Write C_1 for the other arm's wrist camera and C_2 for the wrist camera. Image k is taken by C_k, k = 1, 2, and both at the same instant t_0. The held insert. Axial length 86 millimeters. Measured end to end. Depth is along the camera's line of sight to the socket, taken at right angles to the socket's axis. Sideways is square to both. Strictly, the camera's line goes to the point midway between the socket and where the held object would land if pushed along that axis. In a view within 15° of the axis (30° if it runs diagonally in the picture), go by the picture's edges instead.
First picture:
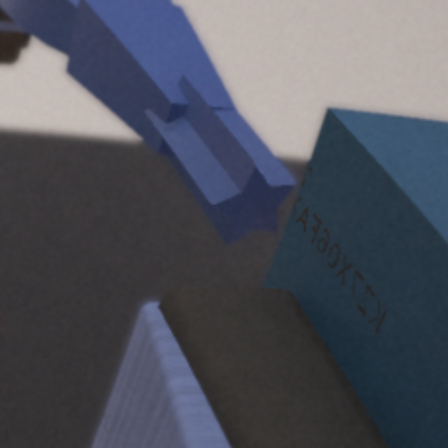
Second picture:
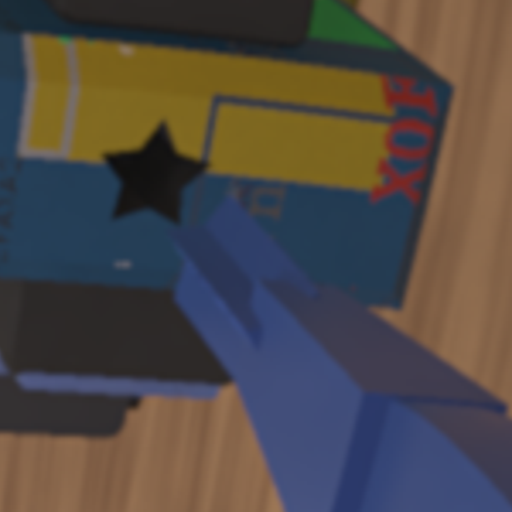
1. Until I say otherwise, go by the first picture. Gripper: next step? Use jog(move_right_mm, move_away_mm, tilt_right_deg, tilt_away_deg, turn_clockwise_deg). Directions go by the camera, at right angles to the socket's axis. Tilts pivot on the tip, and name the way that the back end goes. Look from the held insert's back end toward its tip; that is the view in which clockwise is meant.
jog(0.0, 0.0, 0, 0, 0)
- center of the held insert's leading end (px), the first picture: (255, 207)
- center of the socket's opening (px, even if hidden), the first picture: (329, 313)
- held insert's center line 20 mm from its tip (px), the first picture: (161, 85)
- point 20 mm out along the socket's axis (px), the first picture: (219, 159)
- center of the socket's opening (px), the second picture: (154, 176)
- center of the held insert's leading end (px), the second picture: (217, 251)
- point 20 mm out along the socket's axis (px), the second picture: (256, 299)
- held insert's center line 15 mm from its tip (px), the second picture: (305, 359)
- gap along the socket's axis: 12.9 mm
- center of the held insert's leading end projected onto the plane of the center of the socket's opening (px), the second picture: (154, 176)
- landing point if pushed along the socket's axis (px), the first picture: (329, 313)
